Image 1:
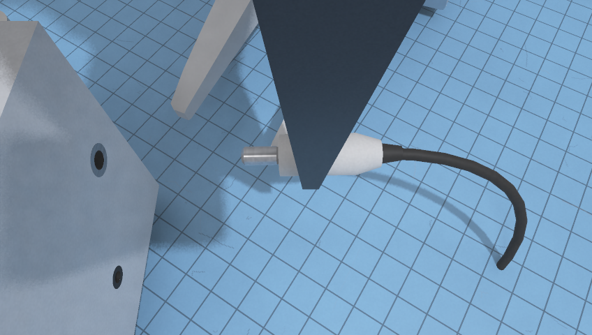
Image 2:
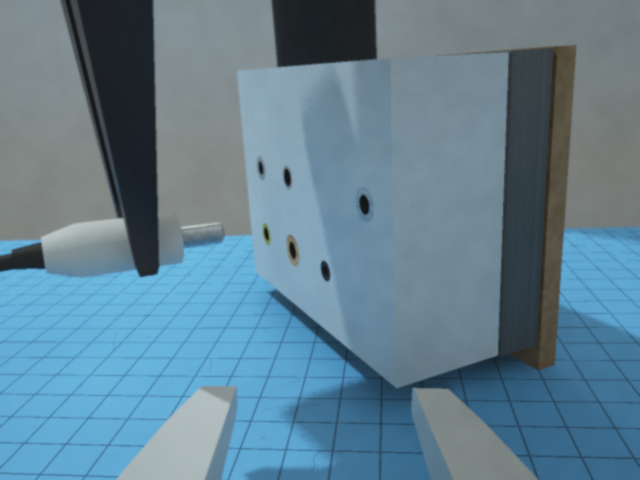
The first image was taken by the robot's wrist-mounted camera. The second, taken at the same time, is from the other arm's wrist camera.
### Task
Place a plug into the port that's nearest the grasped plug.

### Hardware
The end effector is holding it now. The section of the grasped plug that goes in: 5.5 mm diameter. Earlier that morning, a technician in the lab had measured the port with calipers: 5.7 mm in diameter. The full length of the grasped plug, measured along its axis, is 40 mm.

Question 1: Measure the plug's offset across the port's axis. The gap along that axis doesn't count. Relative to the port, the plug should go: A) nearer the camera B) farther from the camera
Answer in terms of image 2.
B
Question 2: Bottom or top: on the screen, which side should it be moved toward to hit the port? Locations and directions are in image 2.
top
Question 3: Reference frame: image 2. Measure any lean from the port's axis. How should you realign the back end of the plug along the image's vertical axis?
Tilt it down
